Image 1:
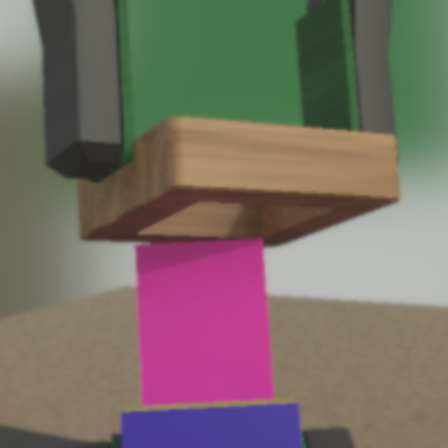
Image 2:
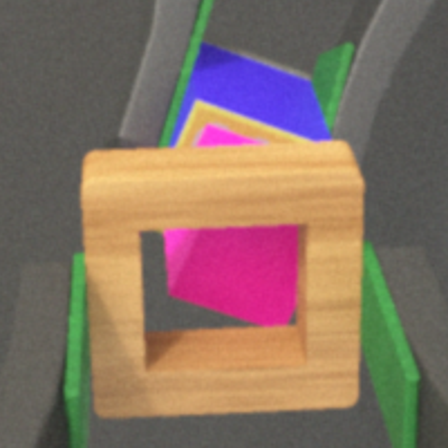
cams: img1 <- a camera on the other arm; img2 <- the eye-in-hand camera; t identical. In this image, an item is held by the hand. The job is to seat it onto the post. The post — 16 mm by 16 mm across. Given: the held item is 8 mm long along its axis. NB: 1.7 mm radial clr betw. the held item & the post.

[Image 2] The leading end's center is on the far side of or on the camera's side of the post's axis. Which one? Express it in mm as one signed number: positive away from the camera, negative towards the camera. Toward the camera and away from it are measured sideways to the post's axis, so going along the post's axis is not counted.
-3.3
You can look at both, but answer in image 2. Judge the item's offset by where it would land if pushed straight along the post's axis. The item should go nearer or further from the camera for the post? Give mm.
Further, 3.3 mm.
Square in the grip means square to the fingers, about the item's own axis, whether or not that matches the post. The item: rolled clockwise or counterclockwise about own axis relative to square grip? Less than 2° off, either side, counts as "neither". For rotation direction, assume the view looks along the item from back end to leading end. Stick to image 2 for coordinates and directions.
neither
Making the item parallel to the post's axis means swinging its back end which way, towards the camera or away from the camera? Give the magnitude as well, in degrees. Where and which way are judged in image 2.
0°
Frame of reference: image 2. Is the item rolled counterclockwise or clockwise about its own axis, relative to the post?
Counterclockwise
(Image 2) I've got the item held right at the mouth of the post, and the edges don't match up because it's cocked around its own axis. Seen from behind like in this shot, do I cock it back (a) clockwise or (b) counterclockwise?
a
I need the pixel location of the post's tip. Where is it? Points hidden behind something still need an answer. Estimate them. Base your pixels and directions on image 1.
(196, 253)
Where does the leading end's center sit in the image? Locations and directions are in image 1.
(232, 221)
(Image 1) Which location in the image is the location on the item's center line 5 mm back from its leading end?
(230, 184)
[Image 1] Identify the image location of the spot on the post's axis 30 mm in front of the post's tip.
(183, 37)
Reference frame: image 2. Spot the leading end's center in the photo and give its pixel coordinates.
(219, 262)
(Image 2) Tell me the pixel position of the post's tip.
(250, 263)
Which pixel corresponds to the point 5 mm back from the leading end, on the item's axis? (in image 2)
(222, 283)
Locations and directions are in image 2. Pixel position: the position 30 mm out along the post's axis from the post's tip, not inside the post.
(278, 414)
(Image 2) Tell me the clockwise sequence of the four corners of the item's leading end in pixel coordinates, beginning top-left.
(82, 150), (351, 139), (346, 365), (96, 376)
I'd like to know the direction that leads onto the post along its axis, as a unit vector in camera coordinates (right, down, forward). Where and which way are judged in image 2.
[-0.03, -0.35, 0.94]
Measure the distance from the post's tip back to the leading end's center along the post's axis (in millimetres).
3.8
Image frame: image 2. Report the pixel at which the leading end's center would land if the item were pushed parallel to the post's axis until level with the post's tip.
(217, 246)
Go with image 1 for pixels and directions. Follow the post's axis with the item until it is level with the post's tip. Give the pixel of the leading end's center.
(234, 250)
